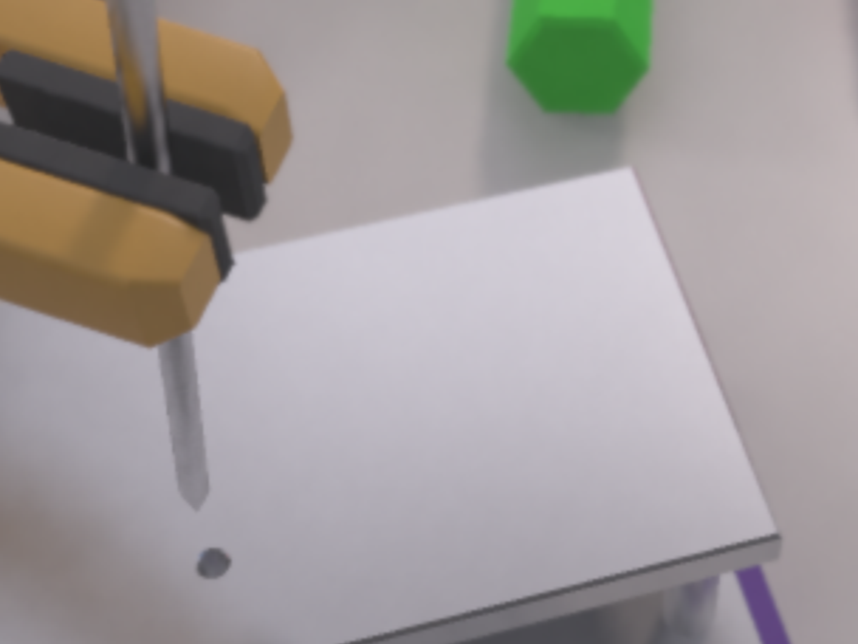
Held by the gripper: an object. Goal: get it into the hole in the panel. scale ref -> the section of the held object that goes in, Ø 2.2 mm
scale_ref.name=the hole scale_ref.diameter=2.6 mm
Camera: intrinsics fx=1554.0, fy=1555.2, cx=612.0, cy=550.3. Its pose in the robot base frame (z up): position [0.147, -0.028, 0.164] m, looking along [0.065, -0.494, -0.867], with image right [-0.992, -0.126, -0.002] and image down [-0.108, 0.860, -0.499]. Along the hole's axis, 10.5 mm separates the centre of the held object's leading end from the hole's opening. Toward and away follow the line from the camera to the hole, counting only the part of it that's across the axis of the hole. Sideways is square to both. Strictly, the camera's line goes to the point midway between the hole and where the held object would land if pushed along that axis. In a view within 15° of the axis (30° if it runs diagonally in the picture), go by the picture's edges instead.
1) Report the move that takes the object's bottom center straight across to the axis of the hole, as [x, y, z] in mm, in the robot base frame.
[1.5, -1.2, 0.0]

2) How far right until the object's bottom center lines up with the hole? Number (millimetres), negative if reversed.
-0.6

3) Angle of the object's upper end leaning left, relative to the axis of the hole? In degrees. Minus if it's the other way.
-8

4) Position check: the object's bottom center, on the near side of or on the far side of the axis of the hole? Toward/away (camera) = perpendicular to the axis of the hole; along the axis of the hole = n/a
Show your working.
Bottom at (196, 510), hole at (212, 563)
Gap along the axis ≈ 10.5 mm
Pushed straight in, it lands at (227, 578)
Its miss has a component of 19.4 px to the near side
Scale that way ≈ 10.46 px/mm
Offset = 19.4 / 10.46 = 1.9 mm
Final answer: Near side

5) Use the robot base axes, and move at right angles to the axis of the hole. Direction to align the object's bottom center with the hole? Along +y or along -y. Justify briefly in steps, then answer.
Move right ≈ -0.6 mm, along [-0.82, -0.57, 0.00]
Move to the far side ≈ 1.9 mm, along [0.57, -0.82, 0.00]
y: -0.6 × -0.57 + 1.9 × -0.82 = -1.2 mm
Final answer: -y

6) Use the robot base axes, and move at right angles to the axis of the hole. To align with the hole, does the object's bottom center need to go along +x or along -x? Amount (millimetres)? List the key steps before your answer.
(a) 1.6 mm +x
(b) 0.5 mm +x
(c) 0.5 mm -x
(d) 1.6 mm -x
Move right ≈ -0.6 mm, along [-0.82, -0.57, 0.00]
Move to the far side ≈ 1.9 mm, along [0.57, -0.82, 0.00]
x: -0.6 × -0.82 + 1.9 × 0.57 = 1.6 mm
Final answer: a

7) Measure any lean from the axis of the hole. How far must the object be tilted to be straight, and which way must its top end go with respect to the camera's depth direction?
8 degrees, top end away from the camera

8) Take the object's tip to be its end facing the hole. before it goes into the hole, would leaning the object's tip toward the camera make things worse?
no

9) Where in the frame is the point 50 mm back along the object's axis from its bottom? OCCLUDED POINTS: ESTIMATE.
(132, 14)

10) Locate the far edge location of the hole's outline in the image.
(207, 551)

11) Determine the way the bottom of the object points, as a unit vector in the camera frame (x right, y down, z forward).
[-0.17, 0.44, 0.88]

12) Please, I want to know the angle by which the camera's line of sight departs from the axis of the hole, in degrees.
33°

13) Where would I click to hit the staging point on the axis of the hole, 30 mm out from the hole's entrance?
(108, 335)

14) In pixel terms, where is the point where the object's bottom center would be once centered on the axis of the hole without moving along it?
(181, 494)
